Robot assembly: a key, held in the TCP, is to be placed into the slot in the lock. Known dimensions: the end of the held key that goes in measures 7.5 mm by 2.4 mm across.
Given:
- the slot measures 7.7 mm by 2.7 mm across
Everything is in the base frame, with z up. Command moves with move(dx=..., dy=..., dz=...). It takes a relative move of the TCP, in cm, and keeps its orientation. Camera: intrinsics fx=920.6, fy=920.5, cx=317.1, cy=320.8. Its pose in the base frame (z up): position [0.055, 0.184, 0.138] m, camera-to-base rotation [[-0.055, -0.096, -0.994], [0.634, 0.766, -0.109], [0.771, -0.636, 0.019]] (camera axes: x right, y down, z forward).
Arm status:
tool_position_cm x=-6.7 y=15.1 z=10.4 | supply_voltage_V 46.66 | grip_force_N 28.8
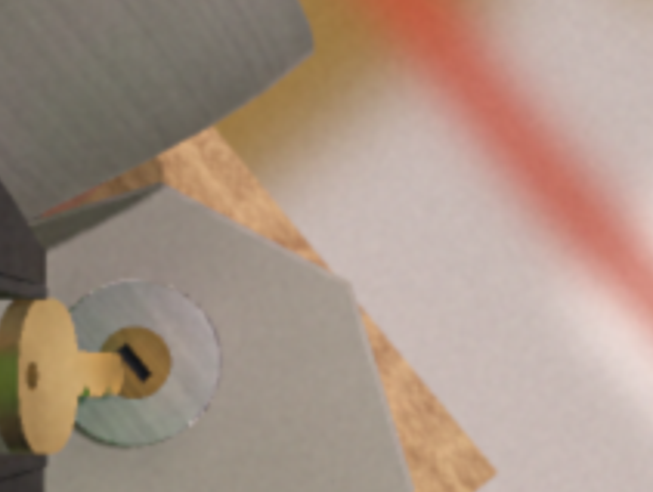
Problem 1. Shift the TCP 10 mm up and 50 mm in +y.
move(dx=0.0, dy=5.0, dz=1.0)

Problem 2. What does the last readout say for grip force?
28.8 N
